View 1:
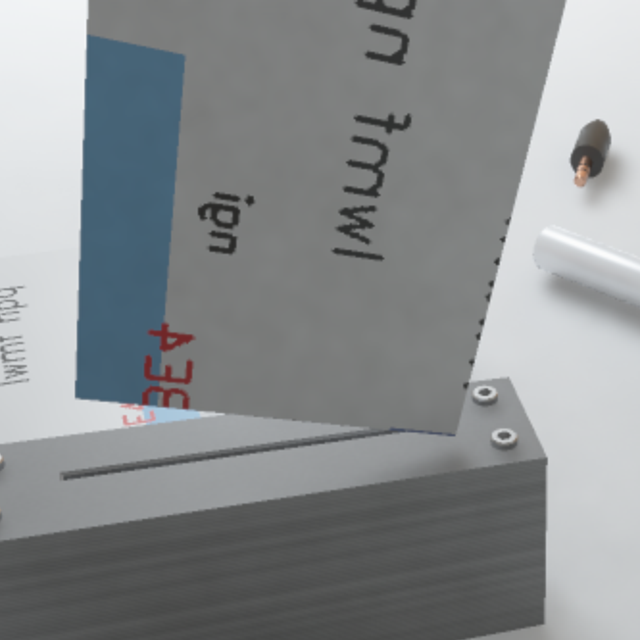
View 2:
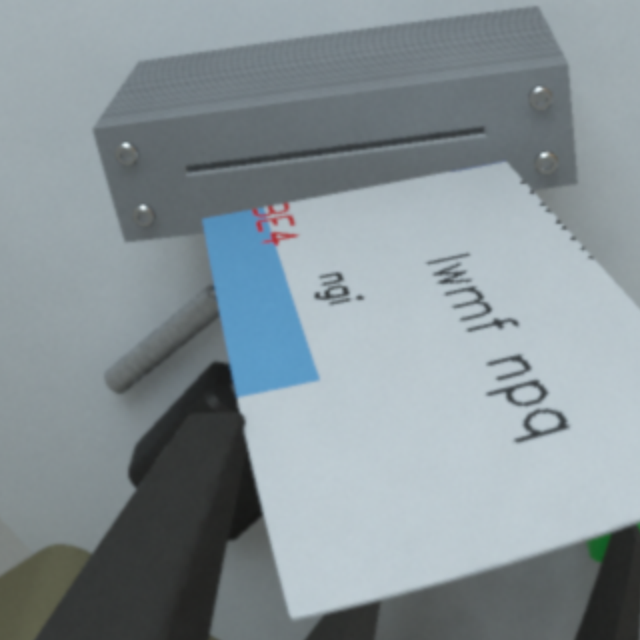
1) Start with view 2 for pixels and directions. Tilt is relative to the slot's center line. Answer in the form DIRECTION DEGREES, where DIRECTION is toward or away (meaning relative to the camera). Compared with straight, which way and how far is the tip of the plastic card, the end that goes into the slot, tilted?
away 3
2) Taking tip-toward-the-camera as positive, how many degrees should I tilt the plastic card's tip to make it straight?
3 degrees
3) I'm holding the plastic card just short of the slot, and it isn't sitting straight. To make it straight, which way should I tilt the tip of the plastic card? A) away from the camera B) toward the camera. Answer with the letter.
B
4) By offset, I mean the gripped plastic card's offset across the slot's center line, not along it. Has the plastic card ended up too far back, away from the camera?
Yes
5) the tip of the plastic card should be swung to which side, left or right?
right
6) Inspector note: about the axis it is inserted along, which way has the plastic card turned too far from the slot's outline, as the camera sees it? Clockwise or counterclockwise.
clockwise
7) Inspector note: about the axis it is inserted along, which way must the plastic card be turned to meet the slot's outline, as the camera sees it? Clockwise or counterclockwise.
counterclockwise
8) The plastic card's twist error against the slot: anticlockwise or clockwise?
The twist error is clockwise.
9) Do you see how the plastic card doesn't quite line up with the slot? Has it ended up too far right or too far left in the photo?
It's ended up too far right.
